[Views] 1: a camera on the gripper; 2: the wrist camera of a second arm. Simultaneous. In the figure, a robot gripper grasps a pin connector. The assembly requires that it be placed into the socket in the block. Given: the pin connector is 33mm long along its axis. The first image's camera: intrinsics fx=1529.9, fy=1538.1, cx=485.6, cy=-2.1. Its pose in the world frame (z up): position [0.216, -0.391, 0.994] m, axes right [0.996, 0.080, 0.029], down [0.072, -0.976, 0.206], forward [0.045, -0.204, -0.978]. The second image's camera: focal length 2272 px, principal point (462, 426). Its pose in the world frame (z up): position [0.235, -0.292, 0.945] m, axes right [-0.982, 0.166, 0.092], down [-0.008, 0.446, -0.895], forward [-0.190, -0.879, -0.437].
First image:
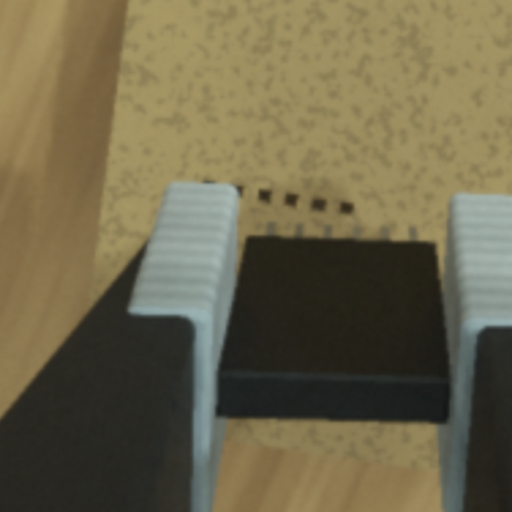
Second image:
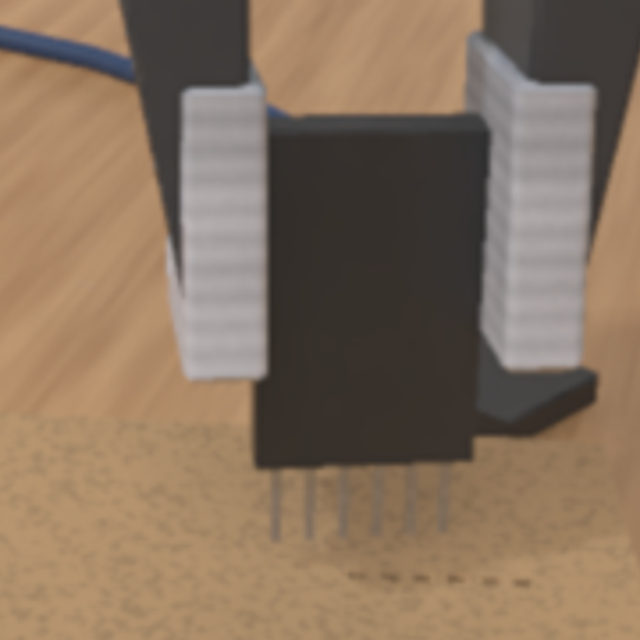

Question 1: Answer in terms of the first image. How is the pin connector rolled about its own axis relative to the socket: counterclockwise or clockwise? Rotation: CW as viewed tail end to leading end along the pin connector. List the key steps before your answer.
Across its leading end, its midline runs from (267, 226) to (416, 231)
Matched to the socket, that would run from (268, 218) to (415, 239)
So it's rolled about 6° counterclockwise
Answer: Counterclockwise
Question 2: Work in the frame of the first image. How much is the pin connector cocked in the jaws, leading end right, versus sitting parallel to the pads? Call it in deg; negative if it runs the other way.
0
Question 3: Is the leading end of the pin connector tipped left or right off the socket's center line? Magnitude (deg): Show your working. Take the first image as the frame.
Leading end at (342, 228)
30 mm back along its center line: (334, 381)
If it were straight, that would be at (316, 378)
The difference has a component of 18.9 px right
At about 14.05 px/mm, that's 18.9 / 14.05 = 1.3 mm
Its tail end leans asin(1.3 / 30) = 2° that way, so its leading end points left
Answer: Left, 2°
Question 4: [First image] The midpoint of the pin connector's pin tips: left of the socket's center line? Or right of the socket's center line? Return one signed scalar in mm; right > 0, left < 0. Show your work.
Leading end at (342, 228), socket at (277, 198)
Gap along the axis ≈ 2.9 mm
Pushed straight in, it lands at (344, 217)
Its miss has a component of 69.6 px right
Scale that way ≈ 10.9 px/mm
Offset = 69.6 / 10.9 = 6.4 mm
Answer: +6.4
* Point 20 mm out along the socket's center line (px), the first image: (251, 283)
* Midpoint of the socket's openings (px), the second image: (440, 577)
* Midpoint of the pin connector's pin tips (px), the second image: (359, 535)
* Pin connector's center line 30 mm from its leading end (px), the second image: (371, 158)
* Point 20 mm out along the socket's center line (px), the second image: (464, 338)
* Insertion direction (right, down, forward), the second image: [-0.09, 0.89, 0.44]
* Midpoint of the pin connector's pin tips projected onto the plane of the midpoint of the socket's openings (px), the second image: (356, 568)
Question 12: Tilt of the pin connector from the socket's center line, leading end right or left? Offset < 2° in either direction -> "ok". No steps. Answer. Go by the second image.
Right
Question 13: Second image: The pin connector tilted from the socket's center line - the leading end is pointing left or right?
Right
